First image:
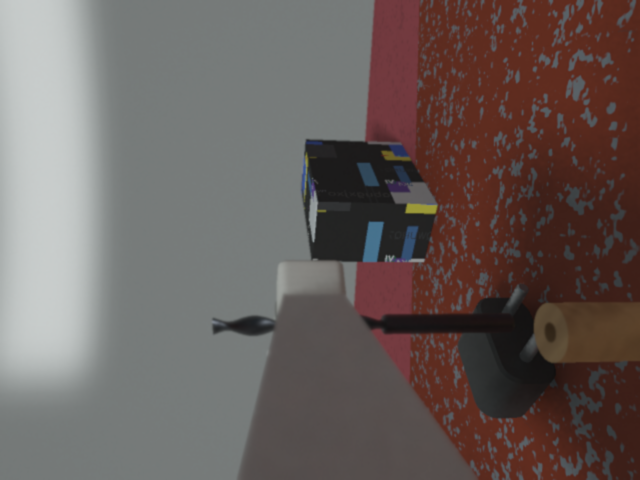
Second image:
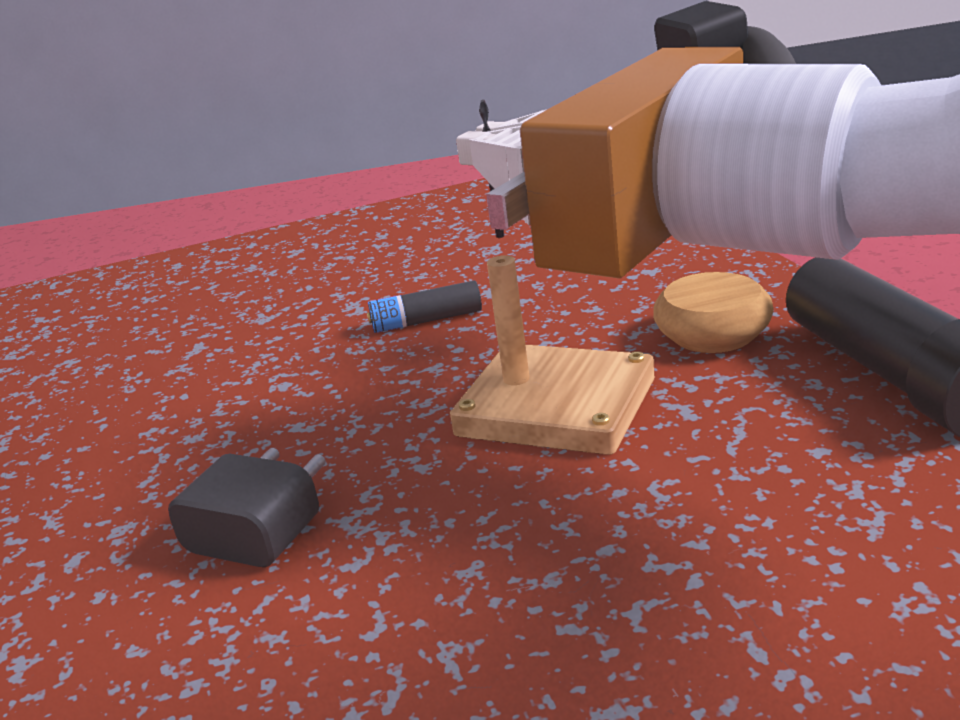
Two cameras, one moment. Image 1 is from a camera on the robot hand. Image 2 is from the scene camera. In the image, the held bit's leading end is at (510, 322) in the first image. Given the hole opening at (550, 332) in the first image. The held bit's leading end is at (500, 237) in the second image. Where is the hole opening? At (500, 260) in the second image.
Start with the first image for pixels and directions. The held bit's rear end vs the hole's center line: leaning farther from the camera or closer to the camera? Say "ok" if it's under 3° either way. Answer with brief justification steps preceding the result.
If it were straight, the held bit would be seen about 62° from end-on
It's seen about 62° from end-on
Its rear end leans 62 - 62 = 0°
Answer: ok

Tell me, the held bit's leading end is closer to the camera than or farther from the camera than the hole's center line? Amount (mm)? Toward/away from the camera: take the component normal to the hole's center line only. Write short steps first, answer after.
The first image: leading end at (510, 322), hole at (550, 332)
The second image: leading end at (500, 237), hole at (500, 260)
Let g be the gap along the axis, d the offset away from the first image's camera, and s the offset downward in the first image
s ≈ -1.7 mm
In the first image it looks 5.8 mm out along the axis: 0.85 g + 0.52 d + 0.01 s = 5.8
In the second image it looks 0.9 mm across the axis (right is positive): -0.87 d + 0.49 s = 0.9
Solving: g = 8.1 mm, d = -2.0 mm
Answer: closer, 2.0 mm
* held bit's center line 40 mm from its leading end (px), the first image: (265, 325)
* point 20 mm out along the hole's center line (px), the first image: (436, 333)
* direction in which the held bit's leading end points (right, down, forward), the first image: [0.99, 0.01, 0.13]
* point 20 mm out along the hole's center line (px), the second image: (493, 207)
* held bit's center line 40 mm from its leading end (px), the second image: (485, 124)
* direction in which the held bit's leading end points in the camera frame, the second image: [0.13, 0.88, 0.46]
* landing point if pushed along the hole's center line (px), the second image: (503, 258)
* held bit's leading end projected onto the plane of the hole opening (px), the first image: (556, 322)
